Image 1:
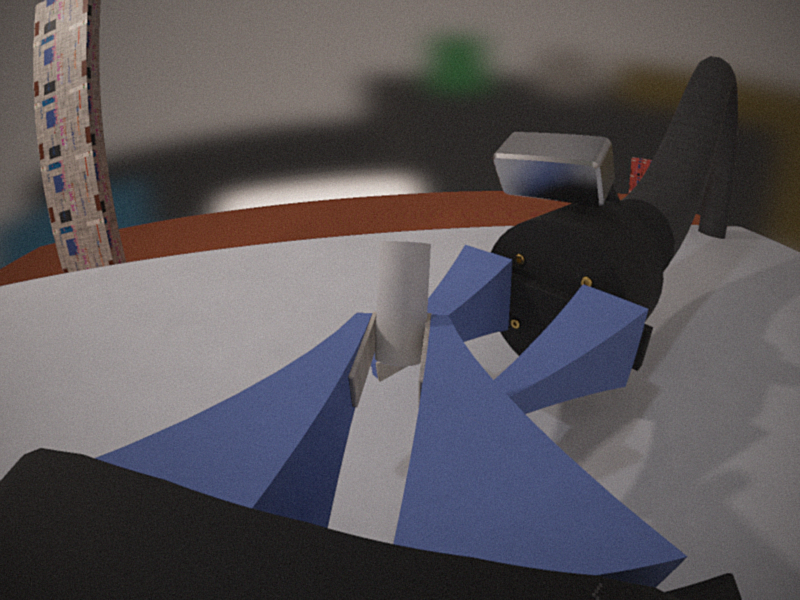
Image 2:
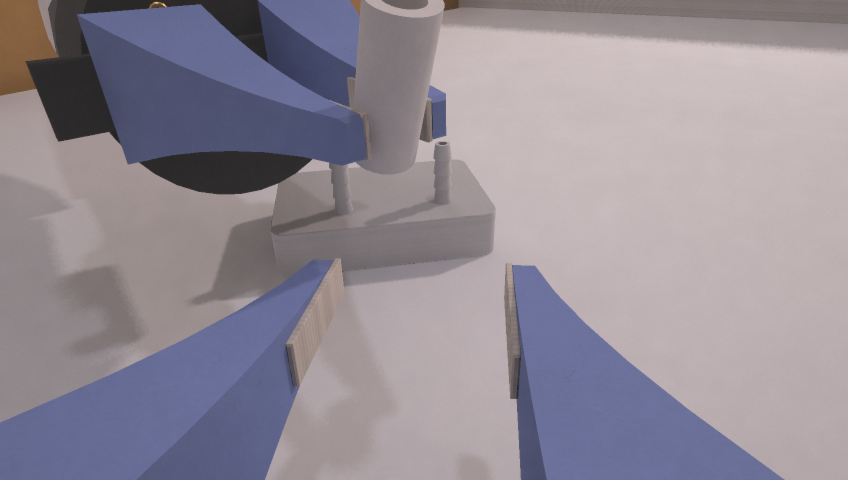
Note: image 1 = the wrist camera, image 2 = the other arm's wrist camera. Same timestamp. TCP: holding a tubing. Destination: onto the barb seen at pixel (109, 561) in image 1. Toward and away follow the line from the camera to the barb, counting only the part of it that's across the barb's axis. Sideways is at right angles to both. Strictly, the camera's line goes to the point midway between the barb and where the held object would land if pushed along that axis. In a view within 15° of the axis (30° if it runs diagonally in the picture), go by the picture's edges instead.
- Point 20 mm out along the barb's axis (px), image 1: x=68, y=517
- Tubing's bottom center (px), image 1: x=399, y=359

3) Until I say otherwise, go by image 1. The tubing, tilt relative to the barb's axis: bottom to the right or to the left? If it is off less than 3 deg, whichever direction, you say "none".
Left

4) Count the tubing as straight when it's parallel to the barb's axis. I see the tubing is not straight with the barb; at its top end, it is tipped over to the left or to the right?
It is tipped to the right.
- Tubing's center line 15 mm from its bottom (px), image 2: x=392, y=86
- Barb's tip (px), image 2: x=442, y=143
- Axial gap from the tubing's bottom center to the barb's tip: 31 mm

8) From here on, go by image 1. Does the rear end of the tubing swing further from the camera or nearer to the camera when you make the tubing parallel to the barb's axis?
Nearer
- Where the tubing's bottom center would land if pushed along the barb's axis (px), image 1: x=402, y=441
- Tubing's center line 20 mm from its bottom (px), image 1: x=403, y=282
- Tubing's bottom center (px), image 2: x=383, y=154

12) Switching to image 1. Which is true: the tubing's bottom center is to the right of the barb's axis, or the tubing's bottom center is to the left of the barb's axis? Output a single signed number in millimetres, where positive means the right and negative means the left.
94

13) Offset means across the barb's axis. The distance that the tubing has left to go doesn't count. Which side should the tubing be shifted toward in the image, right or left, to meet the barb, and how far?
Left, 94 mm
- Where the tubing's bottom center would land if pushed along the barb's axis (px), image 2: x=391, y=281
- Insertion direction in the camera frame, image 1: [0.03, 0.91, 0.42]

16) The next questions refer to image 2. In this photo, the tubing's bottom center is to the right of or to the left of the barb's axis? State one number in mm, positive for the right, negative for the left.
-16

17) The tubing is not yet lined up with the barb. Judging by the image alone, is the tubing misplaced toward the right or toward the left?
Toward the left

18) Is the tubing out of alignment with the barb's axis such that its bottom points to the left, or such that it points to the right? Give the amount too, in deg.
Left, 10 deg

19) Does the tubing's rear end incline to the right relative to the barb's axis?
Yes
